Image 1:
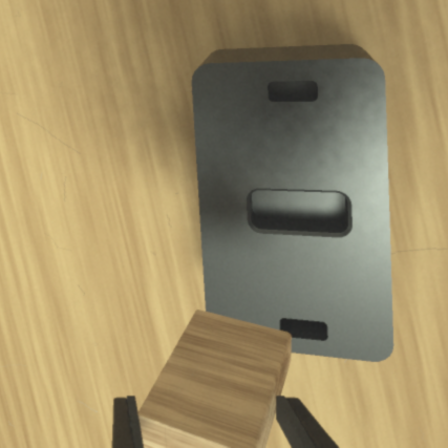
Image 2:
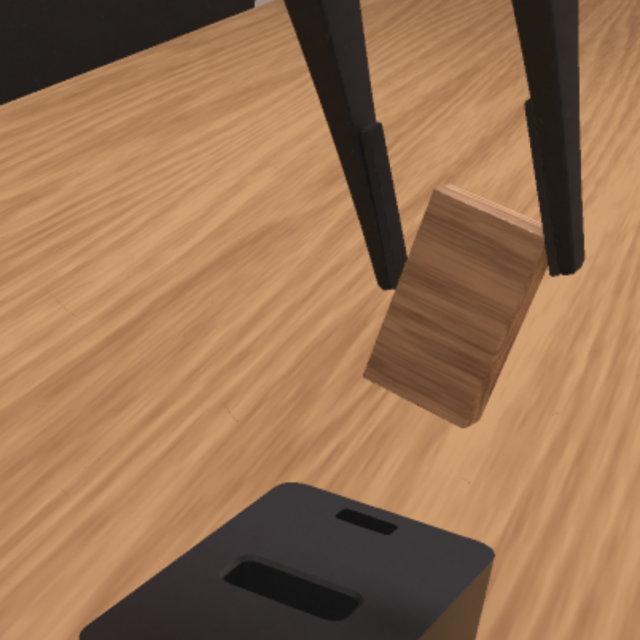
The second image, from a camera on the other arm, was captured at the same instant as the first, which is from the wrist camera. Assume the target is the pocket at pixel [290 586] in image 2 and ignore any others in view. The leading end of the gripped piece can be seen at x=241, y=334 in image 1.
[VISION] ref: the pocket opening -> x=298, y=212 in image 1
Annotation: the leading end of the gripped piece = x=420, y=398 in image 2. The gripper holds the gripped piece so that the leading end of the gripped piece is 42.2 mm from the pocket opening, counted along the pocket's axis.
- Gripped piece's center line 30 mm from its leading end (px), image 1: x=206, y=418
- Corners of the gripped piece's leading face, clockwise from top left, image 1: x=195, y=308, x=291, y=332, x=291, y=363, x=195, y=336
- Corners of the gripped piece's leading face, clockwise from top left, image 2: x=360, y=376, x=379, y=368, x=481, y=420, x=463, y=430
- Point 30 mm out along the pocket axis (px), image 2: x=309, y=459
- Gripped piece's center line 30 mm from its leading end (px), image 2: x=478, y=257
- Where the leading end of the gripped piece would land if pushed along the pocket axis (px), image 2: x=386, y=578
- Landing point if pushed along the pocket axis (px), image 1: x=250, y=260

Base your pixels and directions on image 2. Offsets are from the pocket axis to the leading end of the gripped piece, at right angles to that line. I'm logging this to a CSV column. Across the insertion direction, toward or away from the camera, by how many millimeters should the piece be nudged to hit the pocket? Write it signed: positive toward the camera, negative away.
10

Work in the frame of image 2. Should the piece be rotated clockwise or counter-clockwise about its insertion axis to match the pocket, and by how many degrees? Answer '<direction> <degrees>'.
counter-clockwise 4

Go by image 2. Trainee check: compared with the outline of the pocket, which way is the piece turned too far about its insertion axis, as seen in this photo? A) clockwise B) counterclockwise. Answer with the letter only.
A

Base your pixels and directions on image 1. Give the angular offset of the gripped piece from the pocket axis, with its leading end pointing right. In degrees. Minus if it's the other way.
10

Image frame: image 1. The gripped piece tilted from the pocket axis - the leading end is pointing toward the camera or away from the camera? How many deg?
Toward, 5°

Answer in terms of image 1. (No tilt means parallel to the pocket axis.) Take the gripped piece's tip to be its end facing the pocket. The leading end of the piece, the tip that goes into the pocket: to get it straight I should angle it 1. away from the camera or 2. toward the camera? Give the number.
1

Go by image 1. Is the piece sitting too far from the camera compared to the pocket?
Yes

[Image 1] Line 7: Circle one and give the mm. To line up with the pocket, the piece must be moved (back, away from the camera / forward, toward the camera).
Forward, toward the camera, 17 mm
